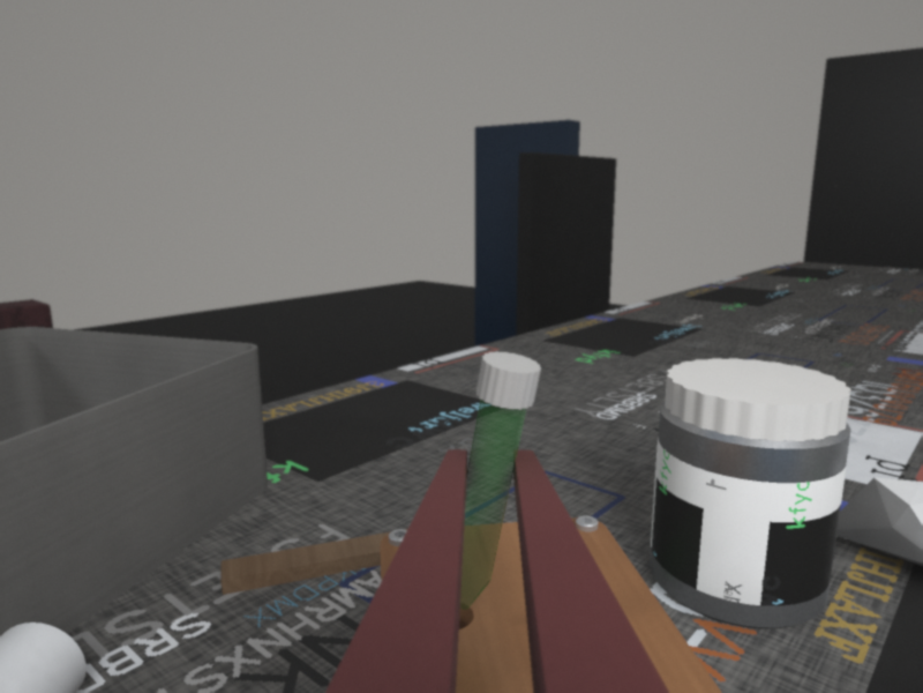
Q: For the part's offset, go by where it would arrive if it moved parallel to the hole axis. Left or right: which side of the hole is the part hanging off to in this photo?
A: right
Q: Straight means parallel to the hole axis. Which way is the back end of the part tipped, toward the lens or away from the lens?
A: Toward the lens
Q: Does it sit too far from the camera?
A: No.
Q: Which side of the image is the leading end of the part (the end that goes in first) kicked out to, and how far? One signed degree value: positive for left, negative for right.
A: 9°
